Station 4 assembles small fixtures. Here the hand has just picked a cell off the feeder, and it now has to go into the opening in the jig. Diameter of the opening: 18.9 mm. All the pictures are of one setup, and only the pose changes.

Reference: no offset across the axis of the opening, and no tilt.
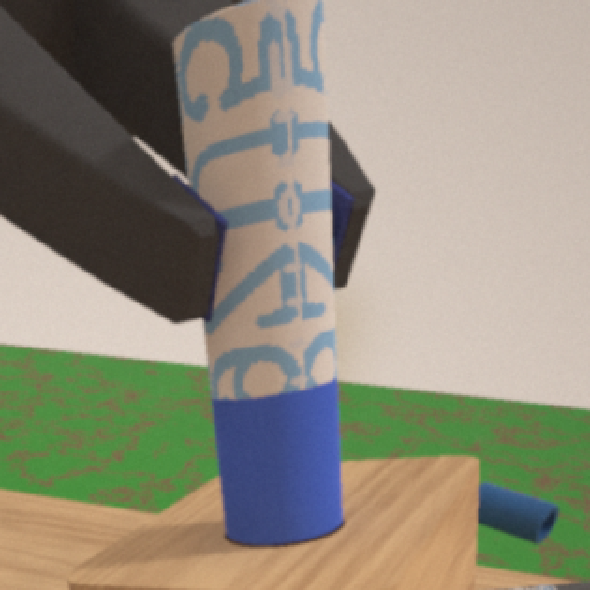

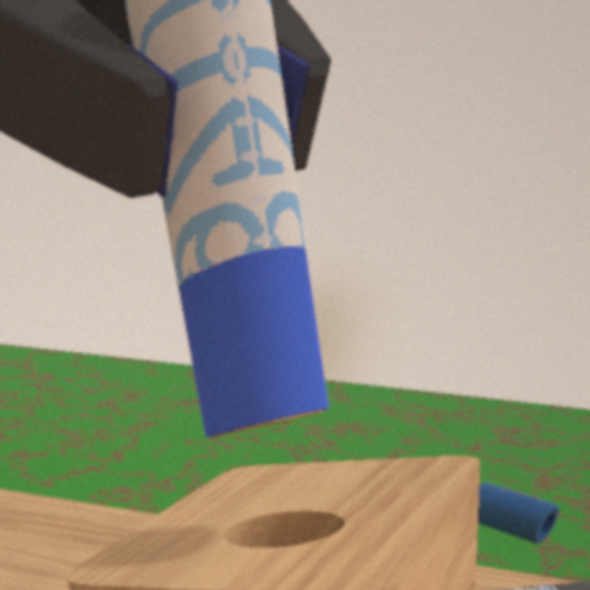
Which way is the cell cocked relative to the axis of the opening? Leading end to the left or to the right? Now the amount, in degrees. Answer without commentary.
right, 5 degrees
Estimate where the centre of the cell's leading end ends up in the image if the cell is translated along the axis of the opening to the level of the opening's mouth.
(274, 532)
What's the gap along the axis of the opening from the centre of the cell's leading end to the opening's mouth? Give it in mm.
16.7 mm

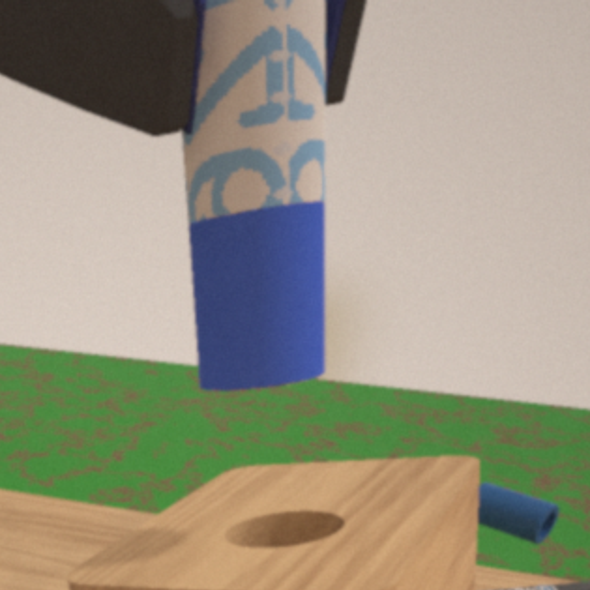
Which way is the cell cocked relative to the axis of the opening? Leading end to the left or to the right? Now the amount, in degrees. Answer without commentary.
left, 2 degrees
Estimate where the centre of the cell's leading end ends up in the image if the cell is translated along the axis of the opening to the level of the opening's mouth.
(272, 528)
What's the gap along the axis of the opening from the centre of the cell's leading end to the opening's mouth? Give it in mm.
22.7 mm

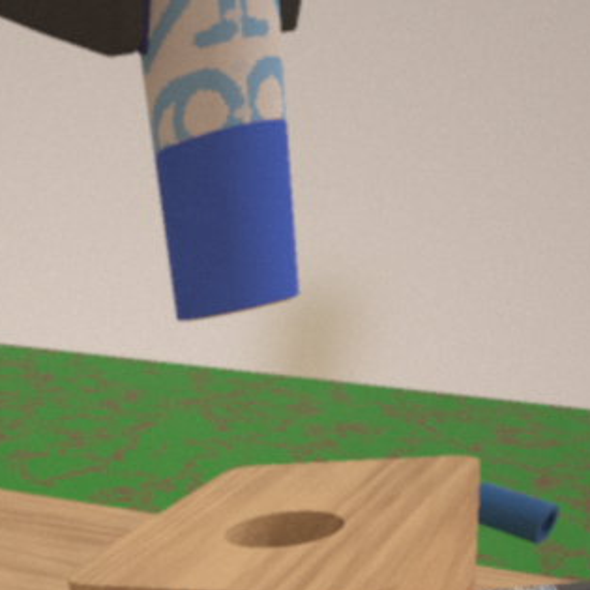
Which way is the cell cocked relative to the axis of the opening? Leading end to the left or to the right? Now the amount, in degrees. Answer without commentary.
right, 1 degree
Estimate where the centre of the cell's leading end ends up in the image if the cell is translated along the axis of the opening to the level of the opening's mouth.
(255, 520)
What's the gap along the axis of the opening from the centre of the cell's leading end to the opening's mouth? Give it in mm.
32.9 mm

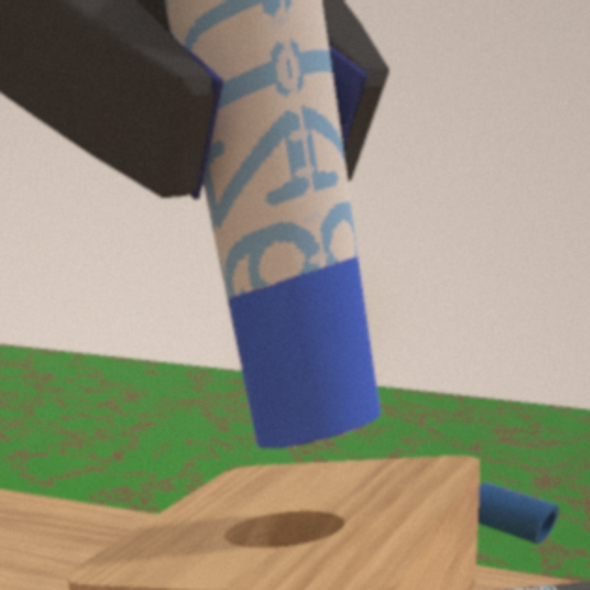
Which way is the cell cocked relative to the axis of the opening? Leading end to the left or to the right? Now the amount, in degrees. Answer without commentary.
right, 7 degrees
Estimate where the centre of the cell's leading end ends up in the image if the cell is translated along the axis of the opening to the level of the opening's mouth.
(322, 521)
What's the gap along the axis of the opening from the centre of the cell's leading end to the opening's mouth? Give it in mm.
14.2 mm

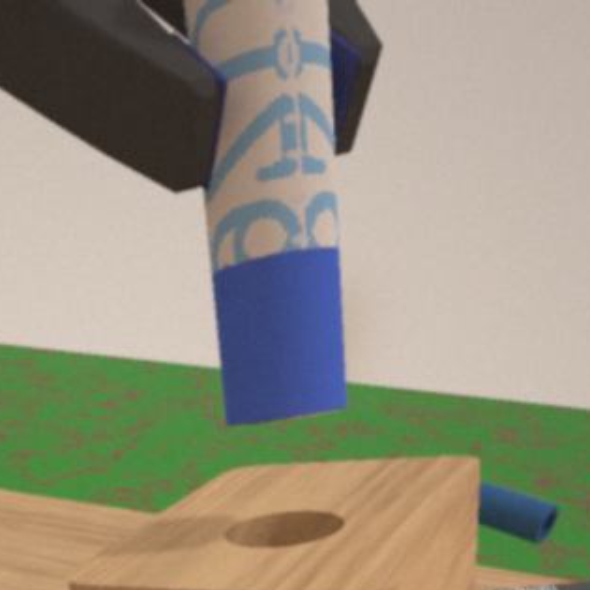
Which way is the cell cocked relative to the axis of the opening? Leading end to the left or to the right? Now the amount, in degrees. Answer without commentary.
0 degrees
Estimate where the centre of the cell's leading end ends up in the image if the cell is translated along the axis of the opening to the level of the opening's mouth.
(292, 520)
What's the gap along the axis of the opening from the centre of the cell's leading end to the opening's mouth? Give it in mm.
16.5 mm

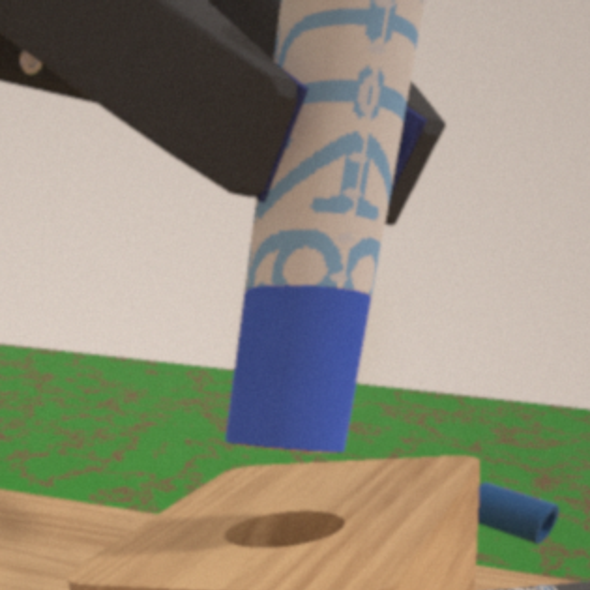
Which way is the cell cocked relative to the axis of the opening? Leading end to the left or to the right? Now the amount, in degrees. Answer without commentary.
left, 13 degrees
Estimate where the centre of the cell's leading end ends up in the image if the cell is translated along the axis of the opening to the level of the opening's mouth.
(288, 523)
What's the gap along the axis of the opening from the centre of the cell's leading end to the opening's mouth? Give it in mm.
12.1 mm

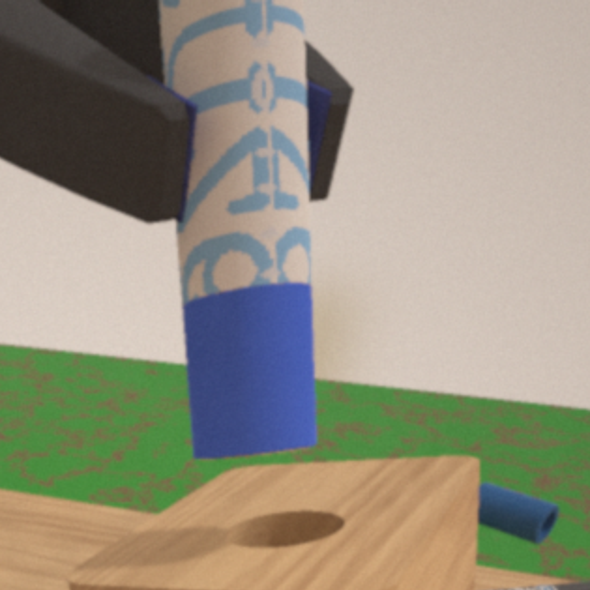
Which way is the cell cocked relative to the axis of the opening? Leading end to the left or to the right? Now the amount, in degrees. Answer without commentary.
left, 2 degrees
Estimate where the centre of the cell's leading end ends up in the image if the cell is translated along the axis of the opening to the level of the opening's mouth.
(261, 535)
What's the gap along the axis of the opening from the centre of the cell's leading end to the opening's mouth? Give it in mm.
13.0 mm
